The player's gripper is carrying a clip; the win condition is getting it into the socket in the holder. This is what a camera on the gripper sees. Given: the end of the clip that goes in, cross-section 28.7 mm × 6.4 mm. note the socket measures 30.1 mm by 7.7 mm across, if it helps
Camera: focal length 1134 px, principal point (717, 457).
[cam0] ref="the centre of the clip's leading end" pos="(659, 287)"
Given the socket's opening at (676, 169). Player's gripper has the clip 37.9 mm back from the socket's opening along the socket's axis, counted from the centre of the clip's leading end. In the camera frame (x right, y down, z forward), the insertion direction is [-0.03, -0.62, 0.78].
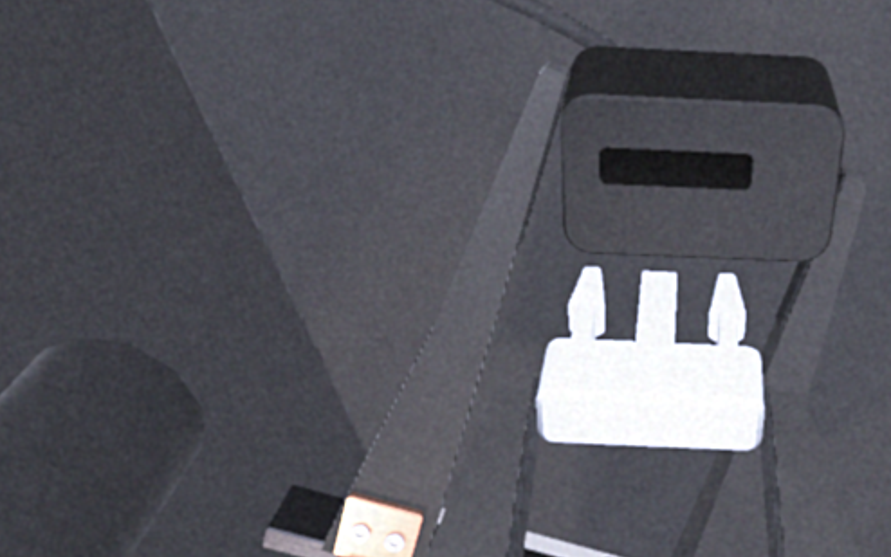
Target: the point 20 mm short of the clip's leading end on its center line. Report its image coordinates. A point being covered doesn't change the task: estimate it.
(655, 349)

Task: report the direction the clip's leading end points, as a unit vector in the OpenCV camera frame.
[-0.01, -0.61, 0.79]

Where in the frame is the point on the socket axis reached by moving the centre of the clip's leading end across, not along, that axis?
(676, 263)

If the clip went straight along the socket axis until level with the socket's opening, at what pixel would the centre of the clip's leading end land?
(661, 190)

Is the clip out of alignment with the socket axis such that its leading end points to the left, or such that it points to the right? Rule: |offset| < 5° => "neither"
neither

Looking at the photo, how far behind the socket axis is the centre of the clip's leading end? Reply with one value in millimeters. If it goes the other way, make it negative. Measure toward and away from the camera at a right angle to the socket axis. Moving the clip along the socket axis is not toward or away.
+4.7

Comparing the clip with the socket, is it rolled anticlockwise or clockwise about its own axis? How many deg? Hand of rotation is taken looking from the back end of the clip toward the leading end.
0°

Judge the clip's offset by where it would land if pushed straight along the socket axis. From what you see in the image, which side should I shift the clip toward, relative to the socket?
The right

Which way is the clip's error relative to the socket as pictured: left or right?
Left

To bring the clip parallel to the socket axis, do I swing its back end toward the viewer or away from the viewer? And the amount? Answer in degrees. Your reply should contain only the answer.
1° away

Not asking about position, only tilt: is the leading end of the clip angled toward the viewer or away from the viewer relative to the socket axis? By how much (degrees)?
1° away
